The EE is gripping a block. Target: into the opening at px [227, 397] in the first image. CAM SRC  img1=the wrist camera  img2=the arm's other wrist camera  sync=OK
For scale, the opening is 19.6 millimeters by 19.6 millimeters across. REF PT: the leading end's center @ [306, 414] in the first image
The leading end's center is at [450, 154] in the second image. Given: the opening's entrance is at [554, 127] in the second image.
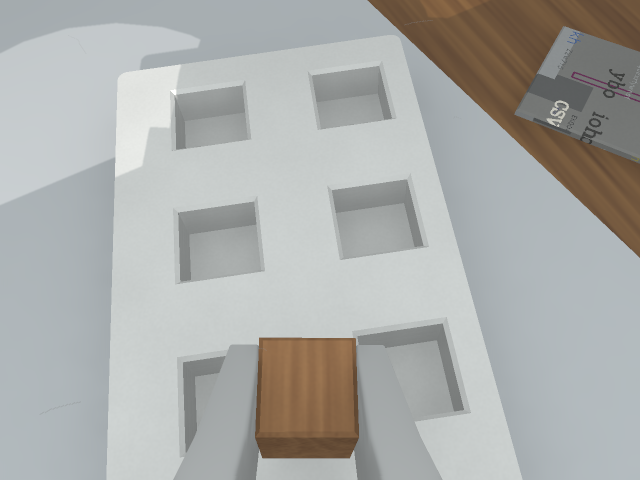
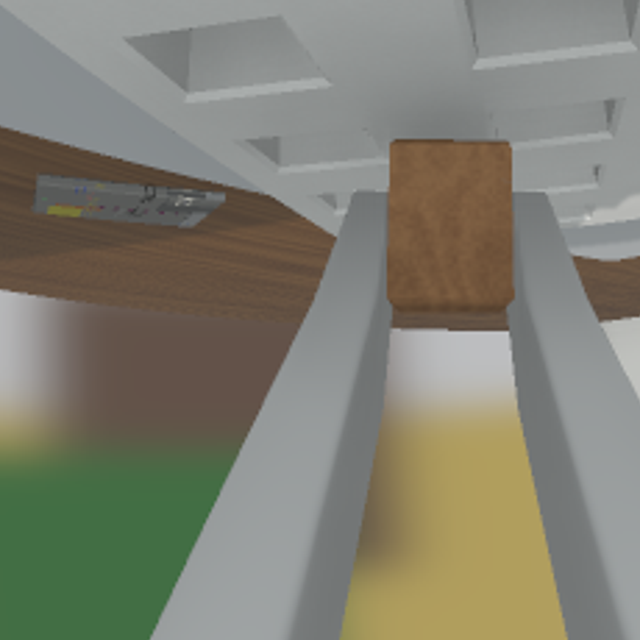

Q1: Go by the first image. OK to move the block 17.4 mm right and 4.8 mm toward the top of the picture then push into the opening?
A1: Not yet. That move goes the wrong way. Swing the block's rear end 5° left, pivoting on its leading end. Roll it 7° counterclockwise, as seen from its rear end. Shift the block 17.4 mm left and 4.8 mm toward the top of the picture. Then push it straight in.
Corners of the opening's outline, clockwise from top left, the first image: [181, 360], [268, 347], [277, 437], [184, 451]
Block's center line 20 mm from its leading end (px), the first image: [307, 389]
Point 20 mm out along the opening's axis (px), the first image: [208, 371]
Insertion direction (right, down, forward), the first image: [0.05, 0.47, 0.88]
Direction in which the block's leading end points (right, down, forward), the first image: [-0.03, 0.47, 0.88]
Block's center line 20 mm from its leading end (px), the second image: [449, 285]
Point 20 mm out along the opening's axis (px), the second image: [569, 248]
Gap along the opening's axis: 4.6 mm
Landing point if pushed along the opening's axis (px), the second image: [447, 125]
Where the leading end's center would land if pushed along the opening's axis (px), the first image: [308, 419]
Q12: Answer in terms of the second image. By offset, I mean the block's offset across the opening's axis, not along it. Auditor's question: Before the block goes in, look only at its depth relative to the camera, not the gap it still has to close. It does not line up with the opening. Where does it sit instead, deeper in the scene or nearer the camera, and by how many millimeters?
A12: Nearer the camera, 6.7 mm
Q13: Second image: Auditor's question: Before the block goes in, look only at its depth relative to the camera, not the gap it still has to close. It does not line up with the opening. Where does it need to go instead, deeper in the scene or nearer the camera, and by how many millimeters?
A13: Deeper in the scene, 6.7 mm
